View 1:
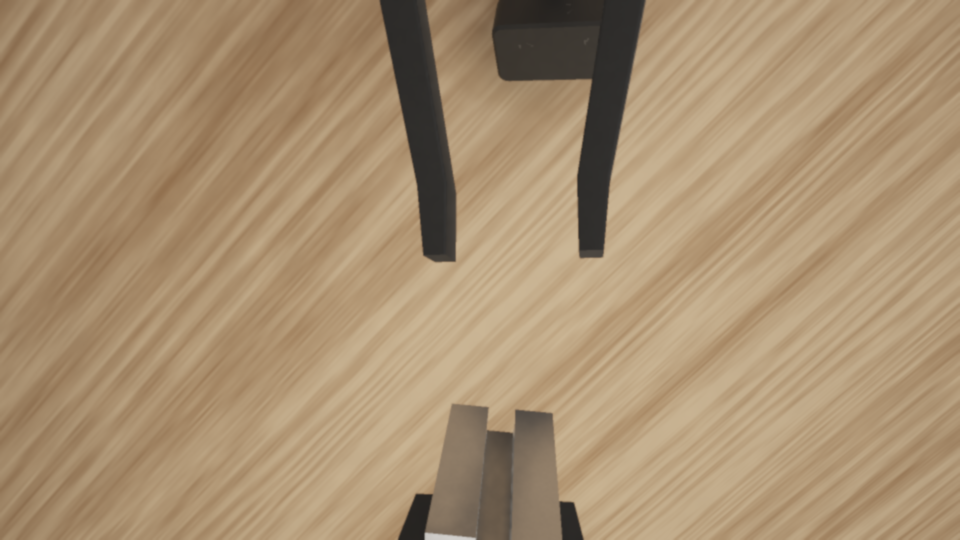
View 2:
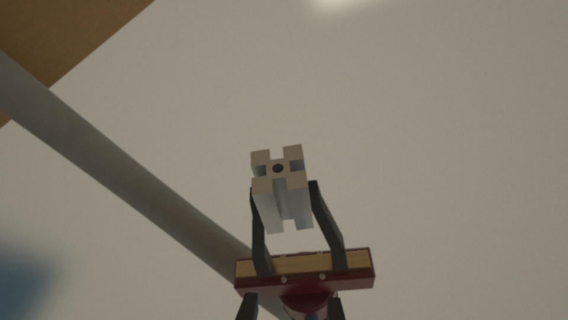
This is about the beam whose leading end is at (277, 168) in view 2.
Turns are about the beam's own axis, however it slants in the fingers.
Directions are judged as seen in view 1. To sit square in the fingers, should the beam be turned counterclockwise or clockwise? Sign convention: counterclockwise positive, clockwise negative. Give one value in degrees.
+3.2
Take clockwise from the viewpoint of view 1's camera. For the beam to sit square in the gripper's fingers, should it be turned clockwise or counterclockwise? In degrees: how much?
3.2° counterclockwise
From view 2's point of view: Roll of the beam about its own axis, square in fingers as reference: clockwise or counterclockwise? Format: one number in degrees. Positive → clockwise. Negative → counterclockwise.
-3.2
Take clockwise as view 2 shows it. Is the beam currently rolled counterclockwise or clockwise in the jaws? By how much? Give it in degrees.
3.2° counterclockwise
